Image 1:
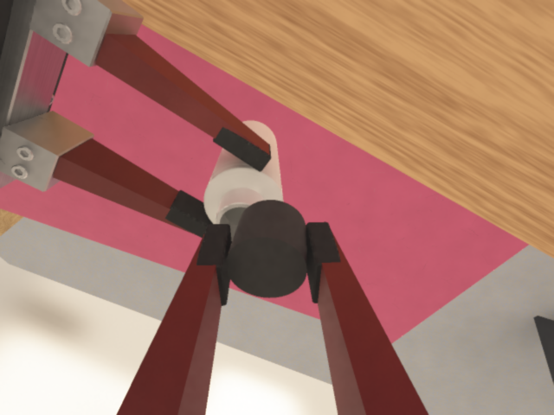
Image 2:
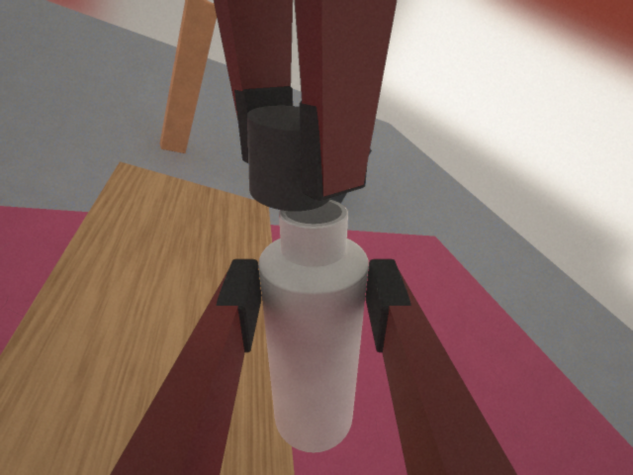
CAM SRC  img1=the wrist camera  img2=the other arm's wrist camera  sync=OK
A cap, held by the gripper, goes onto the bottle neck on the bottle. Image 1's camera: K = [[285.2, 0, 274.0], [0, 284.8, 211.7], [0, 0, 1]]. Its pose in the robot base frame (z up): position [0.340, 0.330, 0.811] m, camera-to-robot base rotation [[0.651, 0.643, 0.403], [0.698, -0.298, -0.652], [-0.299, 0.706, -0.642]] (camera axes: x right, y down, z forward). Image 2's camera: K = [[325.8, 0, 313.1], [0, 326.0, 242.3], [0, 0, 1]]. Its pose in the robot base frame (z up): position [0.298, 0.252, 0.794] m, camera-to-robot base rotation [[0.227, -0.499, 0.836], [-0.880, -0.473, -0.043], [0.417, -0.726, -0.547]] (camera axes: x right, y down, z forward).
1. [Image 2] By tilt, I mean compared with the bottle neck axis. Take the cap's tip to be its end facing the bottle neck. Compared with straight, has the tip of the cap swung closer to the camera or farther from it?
farther
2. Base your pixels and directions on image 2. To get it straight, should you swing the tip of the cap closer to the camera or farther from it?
closer
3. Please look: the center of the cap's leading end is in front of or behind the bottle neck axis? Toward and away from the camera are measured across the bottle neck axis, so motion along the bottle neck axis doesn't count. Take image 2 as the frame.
behind
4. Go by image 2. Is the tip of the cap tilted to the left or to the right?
The tip is tilted to the left.
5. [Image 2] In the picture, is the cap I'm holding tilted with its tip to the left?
Yes
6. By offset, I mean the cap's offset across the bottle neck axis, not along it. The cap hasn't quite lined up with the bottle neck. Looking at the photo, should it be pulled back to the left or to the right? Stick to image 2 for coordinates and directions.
It should be pulled back to the right.
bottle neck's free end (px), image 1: (241, 225)
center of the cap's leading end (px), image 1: (272, 228)
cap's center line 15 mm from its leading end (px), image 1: (268, 256)
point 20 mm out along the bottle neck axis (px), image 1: (236, 262)
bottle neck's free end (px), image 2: (313, 210)
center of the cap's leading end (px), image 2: (291, 191)
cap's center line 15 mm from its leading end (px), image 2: (293, 140)
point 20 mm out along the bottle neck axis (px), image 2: (313, 135)
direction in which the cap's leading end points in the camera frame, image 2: [-0.08, 0.82, 0.57]
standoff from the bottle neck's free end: 2.0 mm
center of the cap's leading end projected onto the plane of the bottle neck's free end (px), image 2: (291, 197)
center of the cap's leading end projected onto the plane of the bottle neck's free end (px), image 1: (272, 225)
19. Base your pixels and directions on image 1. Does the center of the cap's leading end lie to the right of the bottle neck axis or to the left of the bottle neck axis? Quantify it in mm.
11.2 mm right
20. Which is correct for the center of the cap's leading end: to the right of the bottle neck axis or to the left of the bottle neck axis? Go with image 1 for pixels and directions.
right
